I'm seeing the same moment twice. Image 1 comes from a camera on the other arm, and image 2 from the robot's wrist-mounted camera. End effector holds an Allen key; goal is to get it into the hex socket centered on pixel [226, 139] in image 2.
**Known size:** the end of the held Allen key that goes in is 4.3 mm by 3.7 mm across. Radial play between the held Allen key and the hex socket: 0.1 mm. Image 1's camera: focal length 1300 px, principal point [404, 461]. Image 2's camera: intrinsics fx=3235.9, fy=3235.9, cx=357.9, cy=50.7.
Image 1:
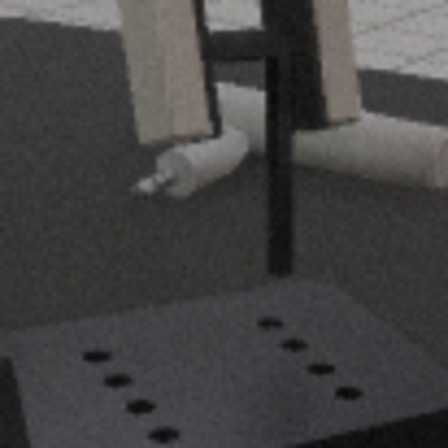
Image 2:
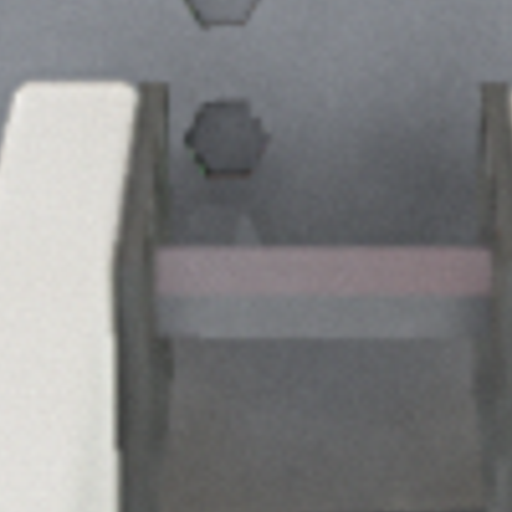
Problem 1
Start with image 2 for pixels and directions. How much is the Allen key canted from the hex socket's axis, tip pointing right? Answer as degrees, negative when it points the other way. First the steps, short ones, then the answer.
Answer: Tip at [220, 239]
30 mm back along its center line: [210, 283]
If it were straight, that would be at [198, 275]
The difference has a component of 12.2 px right
At about 22.91 px/mm, that's 12.2 / 22.91 = 0.5 mm
Its rear end leans asin(0.5 / 30) = 1° that way, so its tip points left
Final answer: -1
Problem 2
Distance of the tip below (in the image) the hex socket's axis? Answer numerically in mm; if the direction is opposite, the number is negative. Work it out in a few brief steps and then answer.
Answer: Tip at [220, 239], hex socket at [226, 139]
Gap along the axis ≈ 9.7 mm
Pushed straight in, it lands at [225, 230]
Its miss has a component of 91.3 px down in the image
Scale that way ≈ 17.88 px/mm
Offset = 91.3 / 17.88 = 5.1 mm
Final answer: 5.1
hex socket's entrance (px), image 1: [294, 344]
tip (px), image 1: [281, 272]
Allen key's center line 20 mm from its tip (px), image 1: [279, 142]
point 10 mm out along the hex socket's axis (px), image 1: [295, 283]
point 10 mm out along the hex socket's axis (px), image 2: [220, 143]
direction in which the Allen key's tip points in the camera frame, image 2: [-0.03, -0.01, 1.00]
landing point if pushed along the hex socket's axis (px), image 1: [280, 331]
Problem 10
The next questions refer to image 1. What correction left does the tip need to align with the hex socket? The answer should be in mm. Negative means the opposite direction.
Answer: -2.2
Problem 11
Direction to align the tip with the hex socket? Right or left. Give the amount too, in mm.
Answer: 2.2 mm right
